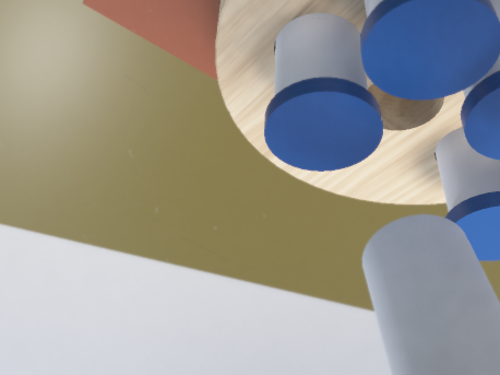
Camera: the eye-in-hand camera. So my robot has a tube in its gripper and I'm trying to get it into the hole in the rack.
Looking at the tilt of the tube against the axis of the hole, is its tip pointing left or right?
Left
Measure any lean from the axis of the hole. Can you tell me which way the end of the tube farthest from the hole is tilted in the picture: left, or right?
Right
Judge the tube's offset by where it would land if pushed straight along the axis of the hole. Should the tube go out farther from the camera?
Yes
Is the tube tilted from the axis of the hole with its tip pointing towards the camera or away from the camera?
Away
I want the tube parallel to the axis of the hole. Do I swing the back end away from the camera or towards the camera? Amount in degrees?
Away, 14 degrees
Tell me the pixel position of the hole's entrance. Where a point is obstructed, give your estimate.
(401, 102)
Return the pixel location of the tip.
(414, 253)
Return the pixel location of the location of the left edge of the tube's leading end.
(367, 263)
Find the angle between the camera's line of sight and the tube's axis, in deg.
46 degrees
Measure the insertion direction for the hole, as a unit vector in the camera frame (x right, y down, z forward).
[0.04, -0.72, 0.70]
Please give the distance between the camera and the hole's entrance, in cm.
21.1 cm
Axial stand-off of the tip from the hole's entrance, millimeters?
63.8 mm
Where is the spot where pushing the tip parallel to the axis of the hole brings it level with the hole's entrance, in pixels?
(385, 80)
